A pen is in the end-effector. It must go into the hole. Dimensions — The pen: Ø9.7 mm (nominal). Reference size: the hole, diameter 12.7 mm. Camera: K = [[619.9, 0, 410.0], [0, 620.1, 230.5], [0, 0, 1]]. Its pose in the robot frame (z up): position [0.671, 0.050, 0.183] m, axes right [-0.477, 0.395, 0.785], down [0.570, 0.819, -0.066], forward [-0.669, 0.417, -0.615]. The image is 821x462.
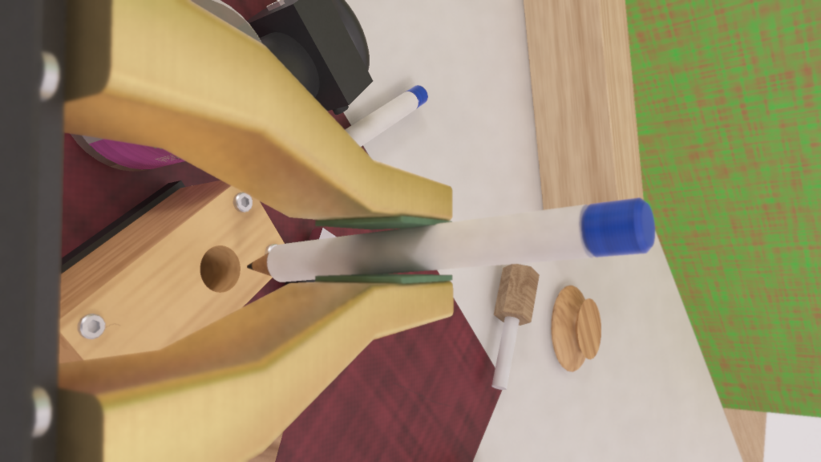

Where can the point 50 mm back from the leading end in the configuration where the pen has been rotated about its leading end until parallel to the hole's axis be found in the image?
(390, 259)
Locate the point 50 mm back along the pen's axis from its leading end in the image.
(395, 251)
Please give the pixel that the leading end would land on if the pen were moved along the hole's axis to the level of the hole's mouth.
(234, 267)
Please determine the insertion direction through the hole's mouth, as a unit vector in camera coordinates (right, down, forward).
[-0.79, 0.07, 0.62]
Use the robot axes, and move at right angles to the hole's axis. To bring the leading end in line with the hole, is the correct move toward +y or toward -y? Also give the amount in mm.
-y, 2 mm
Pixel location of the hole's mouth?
(220, 268)
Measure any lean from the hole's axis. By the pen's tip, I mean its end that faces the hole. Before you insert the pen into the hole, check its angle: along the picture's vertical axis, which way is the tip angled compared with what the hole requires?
Down
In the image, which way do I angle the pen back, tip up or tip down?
Tip up
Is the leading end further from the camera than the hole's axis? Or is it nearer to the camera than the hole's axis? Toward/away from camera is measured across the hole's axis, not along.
further
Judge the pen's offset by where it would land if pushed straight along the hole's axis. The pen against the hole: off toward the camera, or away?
away
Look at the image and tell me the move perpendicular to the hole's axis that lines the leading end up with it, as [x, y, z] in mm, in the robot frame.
[3.7, -2.3, 0.0]
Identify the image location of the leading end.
(248, 266)
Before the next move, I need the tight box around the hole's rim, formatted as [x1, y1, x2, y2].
[199, 245, 240, 292]
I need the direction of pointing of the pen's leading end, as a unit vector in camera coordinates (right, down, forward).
[-0.81, 0.10, 0.58]
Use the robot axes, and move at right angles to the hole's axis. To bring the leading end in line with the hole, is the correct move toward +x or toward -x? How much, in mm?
+x, 4 mm
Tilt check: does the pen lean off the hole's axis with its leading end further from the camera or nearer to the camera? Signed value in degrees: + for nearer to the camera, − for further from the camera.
2
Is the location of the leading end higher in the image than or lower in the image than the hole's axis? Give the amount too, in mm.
0 mm
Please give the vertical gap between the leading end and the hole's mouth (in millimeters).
6 mm
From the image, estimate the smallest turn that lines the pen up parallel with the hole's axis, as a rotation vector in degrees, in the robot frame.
[0, 3, 0]
